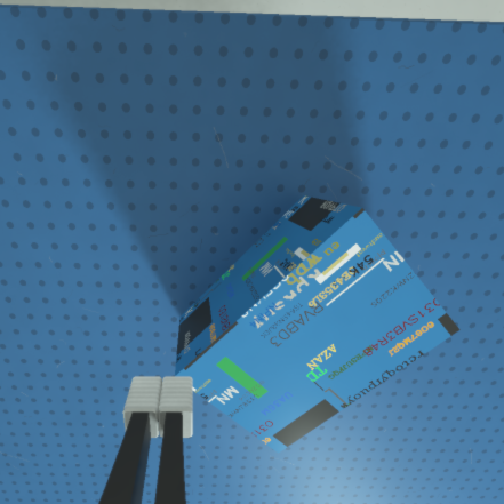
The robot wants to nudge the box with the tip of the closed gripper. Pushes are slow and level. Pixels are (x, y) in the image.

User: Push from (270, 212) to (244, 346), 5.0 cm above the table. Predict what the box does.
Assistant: It slides, and turns counterclockwise by about 20° (seen from above).
